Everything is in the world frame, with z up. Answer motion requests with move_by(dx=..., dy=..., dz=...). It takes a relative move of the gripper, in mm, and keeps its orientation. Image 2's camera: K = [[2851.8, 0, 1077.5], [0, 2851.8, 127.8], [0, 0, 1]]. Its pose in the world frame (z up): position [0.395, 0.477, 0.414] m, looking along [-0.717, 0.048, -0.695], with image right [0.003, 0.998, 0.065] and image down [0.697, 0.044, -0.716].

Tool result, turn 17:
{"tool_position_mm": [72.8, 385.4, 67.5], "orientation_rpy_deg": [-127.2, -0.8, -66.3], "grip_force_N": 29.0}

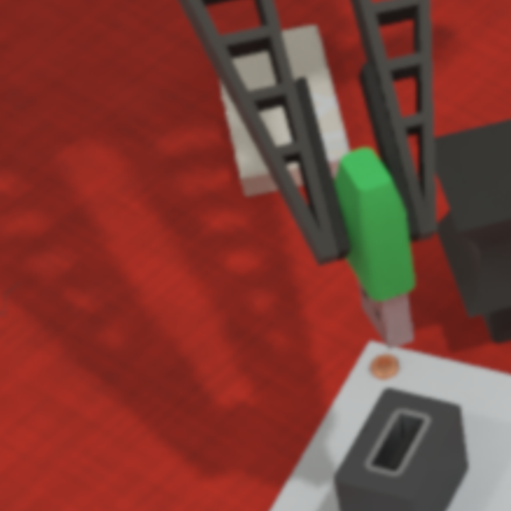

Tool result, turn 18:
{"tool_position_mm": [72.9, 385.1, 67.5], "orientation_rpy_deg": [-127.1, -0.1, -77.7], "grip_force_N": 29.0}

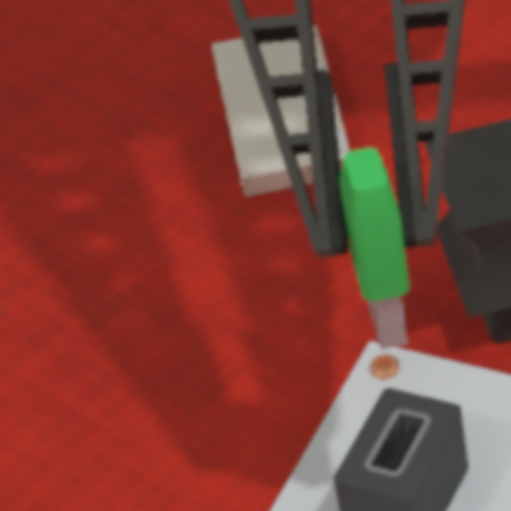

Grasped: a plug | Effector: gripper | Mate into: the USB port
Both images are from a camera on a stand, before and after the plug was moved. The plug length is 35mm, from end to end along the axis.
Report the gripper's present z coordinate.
67.5 mm
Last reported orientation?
[-127.1, -0.1, -77.7]
